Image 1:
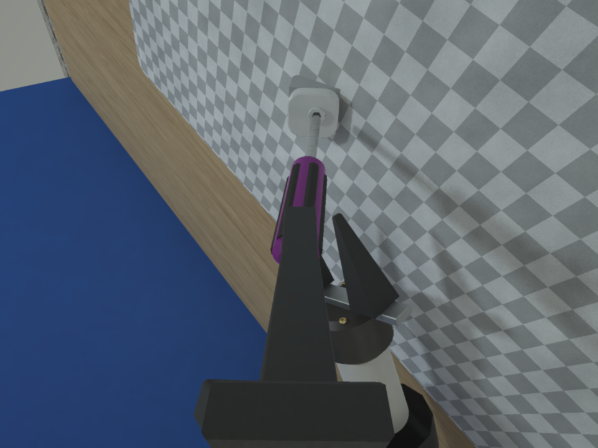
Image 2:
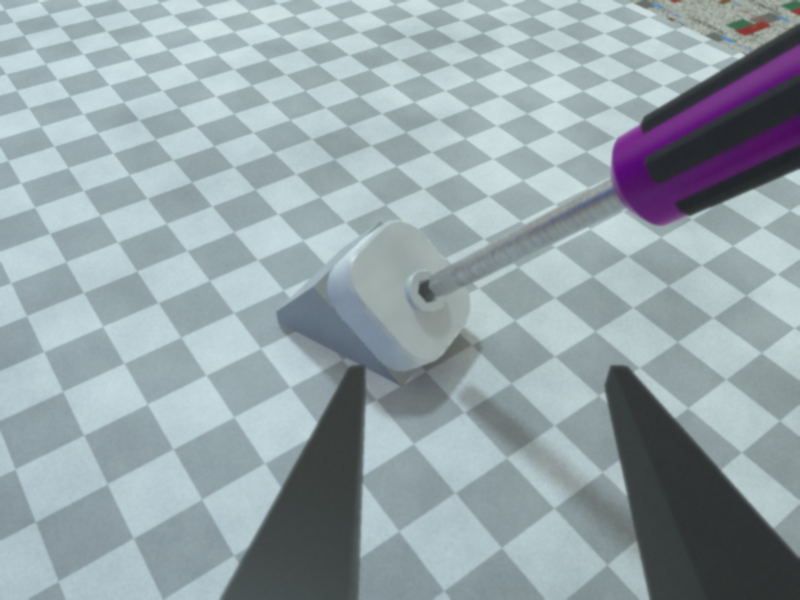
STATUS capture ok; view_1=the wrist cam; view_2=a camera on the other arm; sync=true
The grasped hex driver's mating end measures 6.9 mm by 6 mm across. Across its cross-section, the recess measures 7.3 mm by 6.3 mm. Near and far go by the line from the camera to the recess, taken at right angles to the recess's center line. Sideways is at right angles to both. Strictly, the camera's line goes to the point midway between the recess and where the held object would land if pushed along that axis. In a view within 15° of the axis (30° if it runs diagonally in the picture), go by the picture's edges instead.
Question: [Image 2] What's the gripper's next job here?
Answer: It's lined up and straight, so push it straight in.
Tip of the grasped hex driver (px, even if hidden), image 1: [316, 119]
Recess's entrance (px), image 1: [316, 116]
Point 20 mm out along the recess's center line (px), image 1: [314, 129]
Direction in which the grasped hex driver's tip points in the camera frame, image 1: [0.10, -0.67, 0.74]
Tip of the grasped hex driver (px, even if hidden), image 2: [437, 286]
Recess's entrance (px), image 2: [428, 290]
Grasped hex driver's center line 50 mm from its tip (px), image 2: [577, 214]
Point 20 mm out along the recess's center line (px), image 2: [474, 266]
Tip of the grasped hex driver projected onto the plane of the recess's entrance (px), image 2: [428, 291]
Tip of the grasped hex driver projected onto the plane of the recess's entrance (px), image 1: [316, 116]

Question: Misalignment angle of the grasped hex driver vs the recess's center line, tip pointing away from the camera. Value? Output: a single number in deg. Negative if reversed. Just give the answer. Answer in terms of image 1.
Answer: 0
